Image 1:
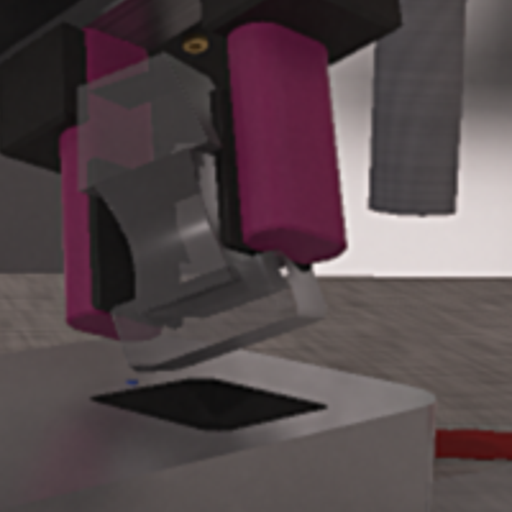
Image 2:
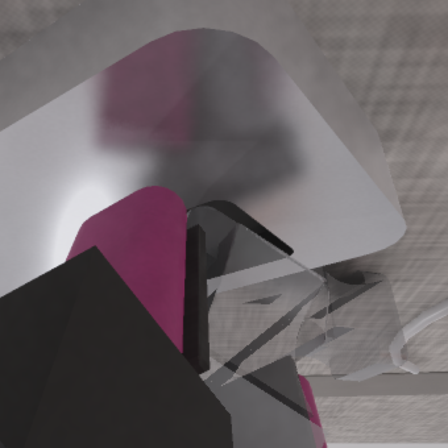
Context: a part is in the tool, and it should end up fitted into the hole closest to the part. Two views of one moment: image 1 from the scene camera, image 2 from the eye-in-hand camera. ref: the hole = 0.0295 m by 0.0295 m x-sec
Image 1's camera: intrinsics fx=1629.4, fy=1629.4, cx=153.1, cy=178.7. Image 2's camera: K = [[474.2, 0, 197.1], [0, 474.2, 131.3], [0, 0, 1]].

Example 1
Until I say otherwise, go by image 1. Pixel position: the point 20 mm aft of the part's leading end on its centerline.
(195, 230)
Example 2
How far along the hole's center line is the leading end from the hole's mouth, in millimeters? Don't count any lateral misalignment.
9 mm
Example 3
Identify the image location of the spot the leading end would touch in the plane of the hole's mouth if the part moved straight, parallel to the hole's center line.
(231, 397)
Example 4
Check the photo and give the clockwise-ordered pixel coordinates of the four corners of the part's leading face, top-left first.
(131, 373), (293, 315), (328, 318), (180, 370)
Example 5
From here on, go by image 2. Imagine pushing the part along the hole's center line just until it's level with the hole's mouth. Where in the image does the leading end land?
(226, 239)
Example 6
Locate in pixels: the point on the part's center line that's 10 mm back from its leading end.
(214, 323)
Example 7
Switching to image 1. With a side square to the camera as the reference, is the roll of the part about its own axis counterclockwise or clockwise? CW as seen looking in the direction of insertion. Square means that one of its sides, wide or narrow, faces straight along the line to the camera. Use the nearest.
Clockwise
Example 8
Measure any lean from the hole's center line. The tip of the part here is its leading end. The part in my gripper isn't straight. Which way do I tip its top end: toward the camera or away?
Toward the camera.
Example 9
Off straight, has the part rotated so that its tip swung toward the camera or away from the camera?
Toward the camera
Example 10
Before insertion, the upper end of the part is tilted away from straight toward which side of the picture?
Left
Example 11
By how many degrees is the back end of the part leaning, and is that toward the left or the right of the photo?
21°, toward the left.
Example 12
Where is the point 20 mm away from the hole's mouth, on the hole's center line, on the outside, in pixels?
(214, 280)
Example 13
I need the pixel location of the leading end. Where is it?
(233, 344)
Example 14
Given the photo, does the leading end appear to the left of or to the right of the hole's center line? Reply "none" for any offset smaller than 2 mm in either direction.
Right
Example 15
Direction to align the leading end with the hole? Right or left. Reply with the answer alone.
Left
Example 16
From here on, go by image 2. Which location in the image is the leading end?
(228, 281)
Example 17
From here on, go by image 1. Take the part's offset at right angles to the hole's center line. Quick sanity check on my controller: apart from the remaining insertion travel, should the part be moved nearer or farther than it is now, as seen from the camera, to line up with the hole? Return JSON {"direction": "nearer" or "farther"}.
{"direction": "nearer"}
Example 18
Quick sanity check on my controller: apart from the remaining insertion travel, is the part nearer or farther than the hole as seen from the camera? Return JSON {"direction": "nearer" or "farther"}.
{"direction": "farther"}
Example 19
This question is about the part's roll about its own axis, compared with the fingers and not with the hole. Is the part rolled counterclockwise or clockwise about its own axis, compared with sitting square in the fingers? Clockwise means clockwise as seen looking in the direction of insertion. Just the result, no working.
Counterclockwise
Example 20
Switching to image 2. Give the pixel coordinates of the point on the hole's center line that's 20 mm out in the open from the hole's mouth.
(205, 347)
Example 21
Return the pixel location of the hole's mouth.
(204, 247)
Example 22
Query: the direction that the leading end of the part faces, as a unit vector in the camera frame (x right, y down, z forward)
[0.29, -0.49, 0.82]
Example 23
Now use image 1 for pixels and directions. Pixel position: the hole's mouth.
(209, 402)
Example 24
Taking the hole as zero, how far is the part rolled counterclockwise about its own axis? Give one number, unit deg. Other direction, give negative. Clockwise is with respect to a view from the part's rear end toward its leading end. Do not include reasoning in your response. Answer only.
28
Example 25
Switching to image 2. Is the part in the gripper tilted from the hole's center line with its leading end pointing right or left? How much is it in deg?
16° right
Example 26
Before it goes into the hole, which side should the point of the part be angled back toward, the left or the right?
It should be angled back toward the left.
